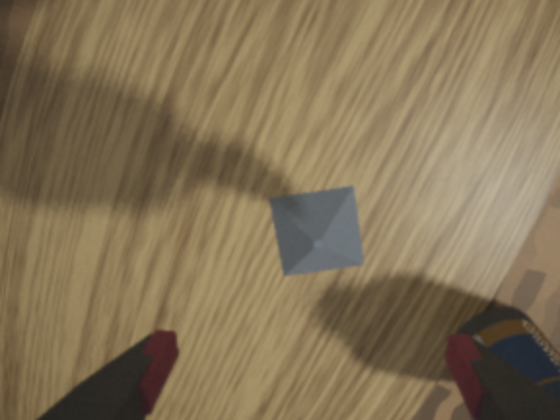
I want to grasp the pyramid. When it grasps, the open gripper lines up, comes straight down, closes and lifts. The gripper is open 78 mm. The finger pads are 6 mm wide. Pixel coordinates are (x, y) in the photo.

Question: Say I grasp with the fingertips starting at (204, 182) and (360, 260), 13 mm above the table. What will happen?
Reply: It slips out of the fingers as they lift.
